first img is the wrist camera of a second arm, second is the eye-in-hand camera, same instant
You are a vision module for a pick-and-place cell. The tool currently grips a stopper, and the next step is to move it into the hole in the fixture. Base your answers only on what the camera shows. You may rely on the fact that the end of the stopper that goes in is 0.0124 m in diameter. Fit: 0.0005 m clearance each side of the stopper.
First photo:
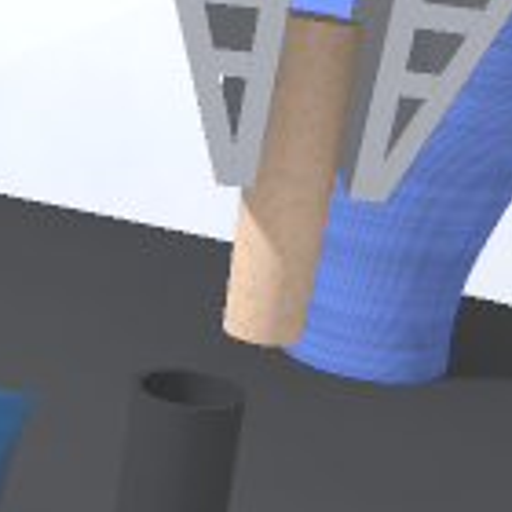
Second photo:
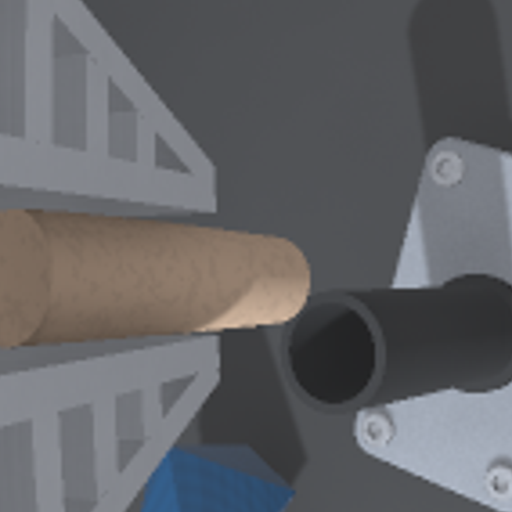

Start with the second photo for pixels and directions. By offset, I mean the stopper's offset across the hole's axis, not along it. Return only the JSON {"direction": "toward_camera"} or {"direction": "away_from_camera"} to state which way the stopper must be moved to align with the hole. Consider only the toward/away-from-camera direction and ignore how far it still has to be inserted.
{"direction": "toward_camera"}

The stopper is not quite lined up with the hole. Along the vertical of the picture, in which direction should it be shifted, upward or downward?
Downward
